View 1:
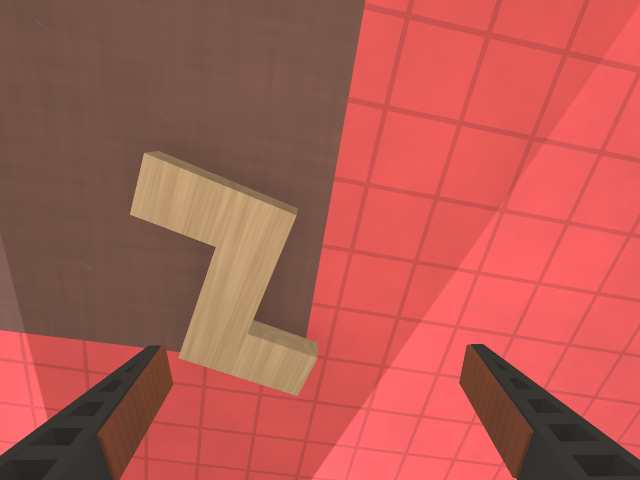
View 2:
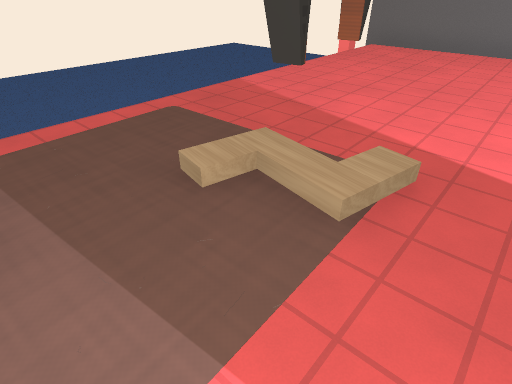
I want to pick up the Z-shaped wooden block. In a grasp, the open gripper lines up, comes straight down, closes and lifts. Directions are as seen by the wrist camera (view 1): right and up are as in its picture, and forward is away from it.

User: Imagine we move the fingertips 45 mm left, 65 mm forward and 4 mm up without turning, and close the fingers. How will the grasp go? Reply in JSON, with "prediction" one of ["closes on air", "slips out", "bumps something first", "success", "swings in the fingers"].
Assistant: {"prediction": "success"}

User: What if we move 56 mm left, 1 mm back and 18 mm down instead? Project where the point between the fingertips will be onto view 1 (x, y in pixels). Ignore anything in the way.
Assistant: [137, 421]

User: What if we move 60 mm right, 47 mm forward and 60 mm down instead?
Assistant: [446, 452]

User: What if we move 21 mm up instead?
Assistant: [316, 298]

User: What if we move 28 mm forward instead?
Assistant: [317, 336]

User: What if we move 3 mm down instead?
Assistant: [316, 374]

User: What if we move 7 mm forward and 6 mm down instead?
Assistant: [317, 374]

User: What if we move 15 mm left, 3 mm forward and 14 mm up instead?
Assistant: [269, 316]

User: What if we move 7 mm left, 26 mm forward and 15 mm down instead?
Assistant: [299, 374]
